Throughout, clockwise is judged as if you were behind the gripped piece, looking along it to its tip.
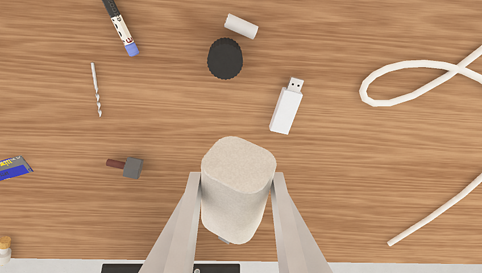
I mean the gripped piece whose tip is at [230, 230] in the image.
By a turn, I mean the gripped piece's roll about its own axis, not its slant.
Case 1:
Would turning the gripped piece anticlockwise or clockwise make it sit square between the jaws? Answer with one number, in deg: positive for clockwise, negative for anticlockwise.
-28.6
